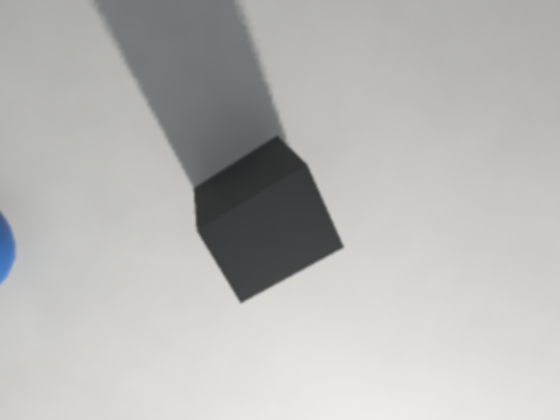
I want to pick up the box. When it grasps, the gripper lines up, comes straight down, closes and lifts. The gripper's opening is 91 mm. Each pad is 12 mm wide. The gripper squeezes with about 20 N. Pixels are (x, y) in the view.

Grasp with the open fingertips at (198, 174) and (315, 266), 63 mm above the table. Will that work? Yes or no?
Yes
